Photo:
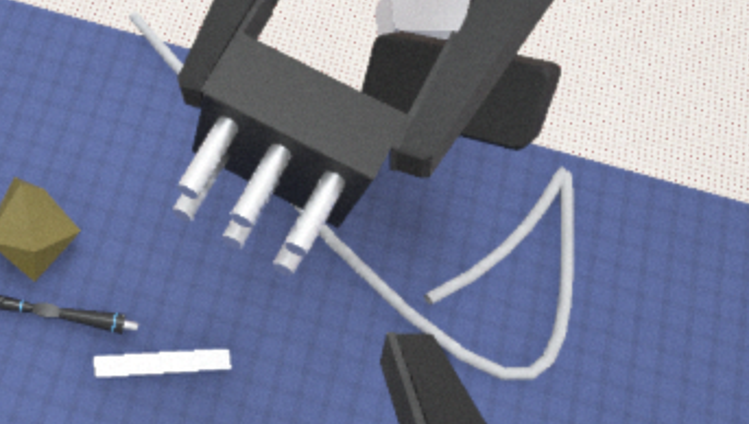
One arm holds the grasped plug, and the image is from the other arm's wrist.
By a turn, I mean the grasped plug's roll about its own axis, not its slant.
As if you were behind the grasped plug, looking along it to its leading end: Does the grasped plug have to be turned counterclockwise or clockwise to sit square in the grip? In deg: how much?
18° clockwise
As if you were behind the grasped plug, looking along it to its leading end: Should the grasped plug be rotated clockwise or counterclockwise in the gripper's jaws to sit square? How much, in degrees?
18° clockwise
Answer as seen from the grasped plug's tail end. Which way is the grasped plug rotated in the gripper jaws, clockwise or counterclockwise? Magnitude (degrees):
18° counterclockwise
